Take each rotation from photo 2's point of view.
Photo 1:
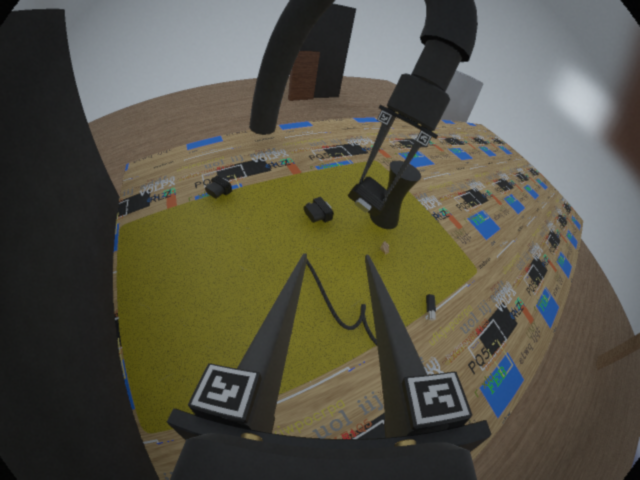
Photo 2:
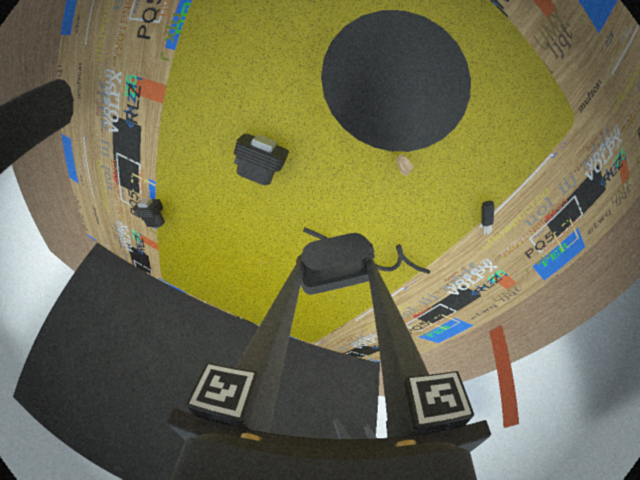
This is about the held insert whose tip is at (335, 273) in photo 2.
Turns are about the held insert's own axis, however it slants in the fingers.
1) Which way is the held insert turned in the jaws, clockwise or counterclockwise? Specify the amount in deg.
Counterclockwise, 15 deg

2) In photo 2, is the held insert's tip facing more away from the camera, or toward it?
Away
